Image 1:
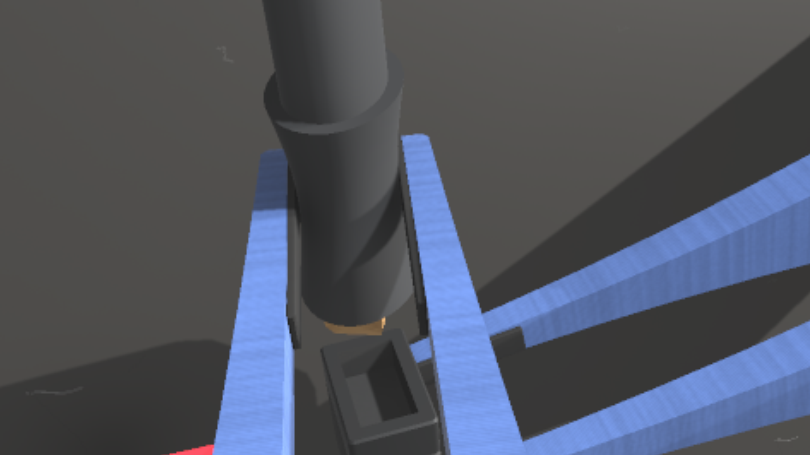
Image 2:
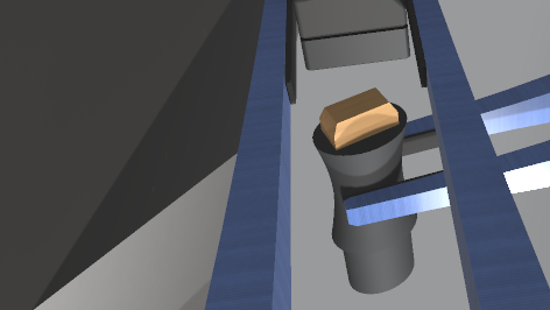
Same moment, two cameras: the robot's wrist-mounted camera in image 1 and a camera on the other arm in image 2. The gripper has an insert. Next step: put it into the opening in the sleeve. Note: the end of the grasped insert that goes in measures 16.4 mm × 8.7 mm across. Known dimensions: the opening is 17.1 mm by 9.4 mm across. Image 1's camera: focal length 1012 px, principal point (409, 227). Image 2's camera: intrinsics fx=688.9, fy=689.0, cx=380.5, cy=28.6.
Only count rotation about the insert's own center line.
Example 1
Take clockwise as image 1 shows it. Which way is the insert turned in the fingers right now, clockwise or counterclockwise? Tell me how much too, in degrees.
Clockwise, 13°
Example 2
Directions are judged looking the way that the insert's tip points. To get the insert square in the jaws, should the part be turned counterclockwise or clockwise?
Counterclockwise
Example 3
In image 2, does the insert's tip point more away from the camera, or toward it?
Toward
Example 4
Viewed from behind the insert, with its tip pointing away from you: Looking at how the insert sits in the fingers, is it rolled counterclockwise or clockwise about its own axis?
Clockwise
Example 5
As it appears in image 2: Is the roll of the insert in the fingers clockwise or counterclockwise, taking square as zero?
Counterclockwise
